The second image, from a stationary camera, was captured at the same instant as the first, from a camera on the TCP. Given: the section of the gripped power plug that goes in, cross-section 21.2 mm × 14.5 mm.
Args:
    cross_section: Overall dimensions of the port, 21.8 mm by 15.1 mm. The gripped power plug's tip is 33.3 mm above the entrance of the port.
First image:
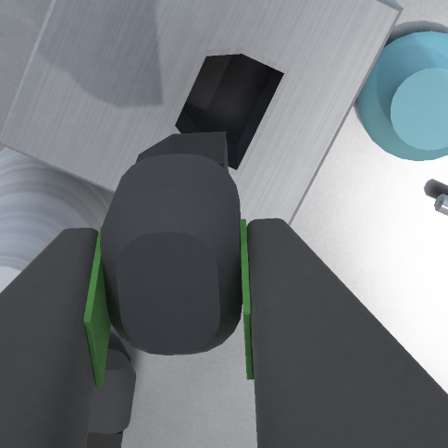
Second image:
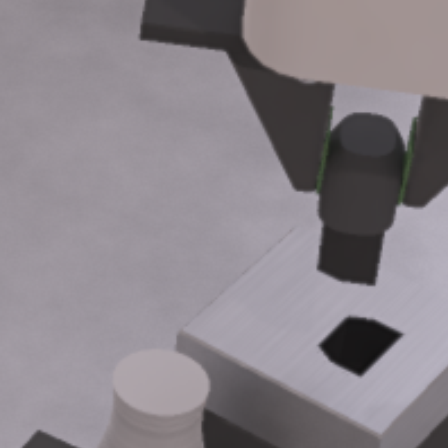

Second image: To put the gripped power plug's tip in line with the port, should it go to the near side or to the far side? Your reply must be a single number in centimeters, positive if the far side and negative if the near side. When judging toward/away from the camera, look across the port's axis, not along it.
0.61

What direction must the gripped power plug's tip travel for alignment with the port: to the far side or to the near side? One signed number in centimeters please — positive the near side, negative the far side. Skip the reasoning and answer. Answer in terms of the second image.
-0.61

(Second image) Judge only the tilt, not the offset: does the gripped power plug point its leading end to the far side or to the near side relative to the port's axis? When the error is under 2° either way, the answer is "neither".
neither

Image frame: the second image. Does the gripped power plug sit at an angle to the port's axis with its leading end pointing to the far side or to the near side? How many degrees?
0°

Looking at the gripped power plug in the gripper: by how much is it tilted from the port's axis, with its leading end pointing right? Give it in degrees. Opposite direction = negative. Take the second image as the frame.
1

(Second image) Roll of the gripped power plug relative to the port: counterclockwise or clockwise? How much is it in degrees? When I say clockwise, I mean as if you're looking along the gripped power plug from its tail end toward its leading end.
Counterclockwise, 28°

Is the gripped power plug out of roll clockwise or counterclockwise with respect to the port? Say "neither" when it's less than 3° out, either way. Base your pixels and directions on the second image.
Counterclockwise
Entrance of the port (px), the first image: (225, 107)
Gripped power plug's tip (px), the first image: (186, 194)
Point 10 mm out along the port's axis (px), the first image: (225, 121)
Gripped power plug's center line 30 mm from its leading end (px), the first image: (173, 268)
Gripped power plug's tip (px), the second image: (348, 256)
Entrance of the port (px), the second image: (357, 343)
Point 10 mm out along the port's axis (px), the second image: (363, 314)
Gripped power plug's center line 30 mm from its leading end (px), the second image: (363, 160)
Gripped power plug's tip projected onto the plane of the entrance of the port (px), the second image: (330, 354)
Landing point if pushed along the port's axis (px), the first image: (193, 137)

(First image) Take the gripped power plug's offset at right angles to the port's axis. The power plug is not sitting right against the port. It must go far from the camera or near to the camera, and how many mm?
Near to the camera, by 6.7 mm.

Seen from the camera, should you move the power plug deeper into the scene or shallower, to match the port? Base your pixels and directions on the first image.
Shallower
